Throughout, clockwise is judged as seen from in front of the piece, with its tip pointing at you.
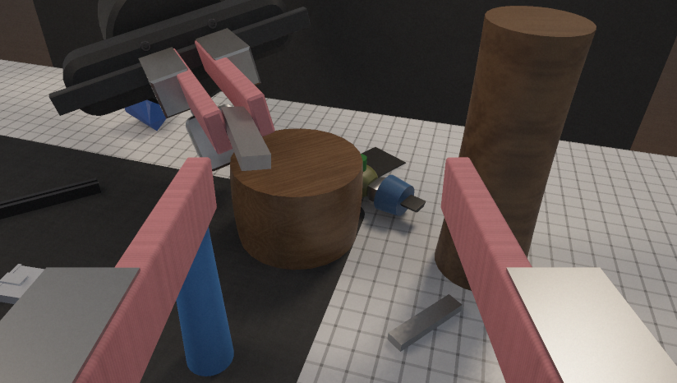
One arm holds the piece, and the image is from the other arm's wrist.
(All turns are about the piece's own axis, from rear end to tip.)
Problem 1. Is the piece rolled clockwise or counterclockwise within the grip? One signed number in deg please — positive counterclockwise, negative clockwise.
-18
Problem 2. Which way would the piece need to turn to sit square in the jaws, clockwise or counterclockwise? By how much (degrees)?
18° counterclockwise
